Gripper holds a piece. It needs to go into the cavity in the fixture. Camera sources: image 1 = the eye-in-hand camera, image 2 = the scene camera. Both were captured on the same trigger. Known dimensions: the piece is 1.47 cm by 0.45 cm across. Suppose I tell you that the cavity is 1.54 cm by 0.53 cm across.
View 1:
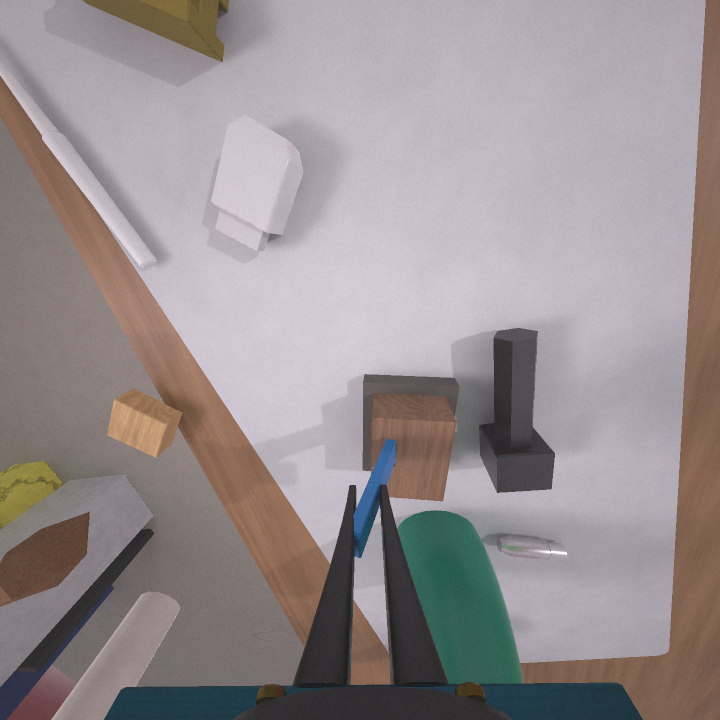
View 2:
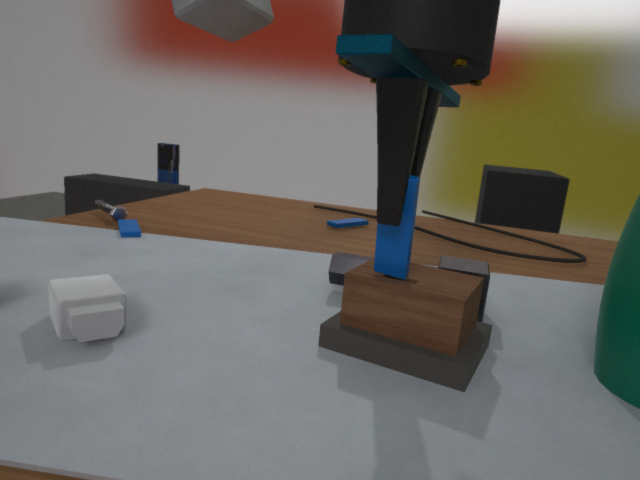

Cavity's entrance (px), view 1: (390, 455)
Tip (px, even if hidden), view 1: (391, 449)
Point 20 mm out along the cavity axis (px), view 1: (391, 487)
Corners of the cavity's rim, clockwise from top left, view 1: (386, 442), (396, 443), (395, 466), (385, 466)
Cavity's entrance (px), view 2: (400, 278)
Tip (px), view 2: (390, 273)
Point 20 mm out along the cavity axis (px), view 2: (406, 234)
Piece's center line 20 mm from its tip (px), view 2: (394, 234)
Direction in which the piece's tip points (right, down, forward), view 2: [-0.01, 0.86, 0.50]
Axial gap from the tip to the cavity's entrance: 1 mm
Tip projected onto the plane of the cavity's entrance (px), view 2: (390, 276)
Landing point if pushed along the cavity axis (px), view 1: (391, 447)
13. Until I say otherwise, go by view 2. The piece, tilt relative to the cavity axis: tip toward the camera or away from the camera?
Away
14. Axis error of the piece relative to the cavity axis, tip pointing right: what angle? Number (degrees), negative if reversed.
1
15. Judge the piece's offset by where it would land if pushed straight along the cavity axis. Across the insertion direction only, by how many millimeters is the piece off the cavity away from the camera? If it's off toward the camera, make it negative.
+2 mm
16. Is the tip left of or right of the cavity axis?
Left
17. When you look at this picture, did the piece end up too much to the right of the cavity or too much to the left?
left
